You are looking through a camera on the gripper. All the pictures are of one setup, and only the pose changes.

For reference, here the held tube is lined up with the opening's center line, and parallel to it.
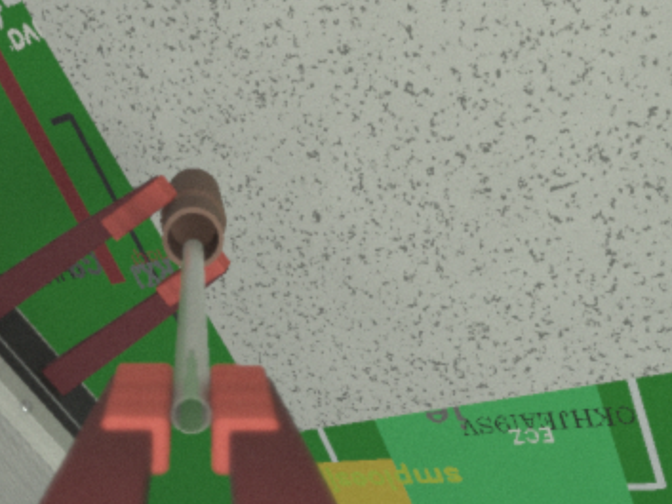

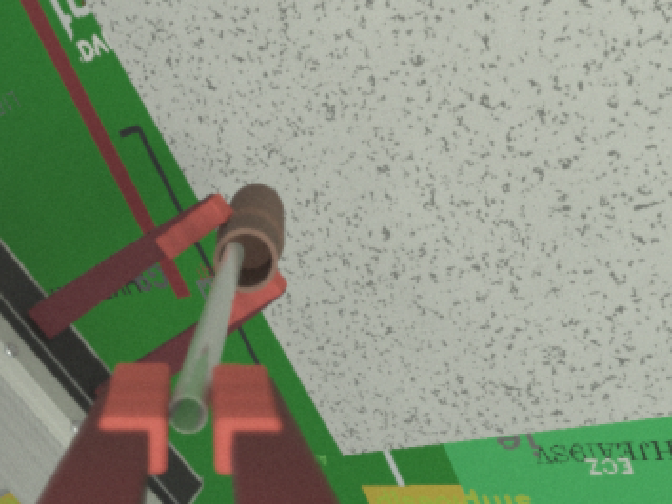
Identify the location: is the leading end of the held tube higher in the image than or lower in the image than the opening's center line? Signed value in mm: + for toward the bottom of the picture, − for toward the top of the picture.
-2.8
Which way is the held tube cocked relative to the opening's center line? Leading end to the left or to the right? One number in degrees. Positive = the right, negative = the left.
0
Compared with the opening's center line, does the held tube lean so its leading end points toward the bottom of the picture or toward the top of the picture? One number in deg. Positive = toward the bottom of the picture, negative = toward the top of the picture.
0
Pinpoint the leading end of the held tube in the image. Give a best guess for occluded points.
(234, 252)
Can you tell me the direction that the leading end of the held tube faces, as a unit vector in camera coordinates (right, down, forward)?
[0.00, -0.31, 0.95]
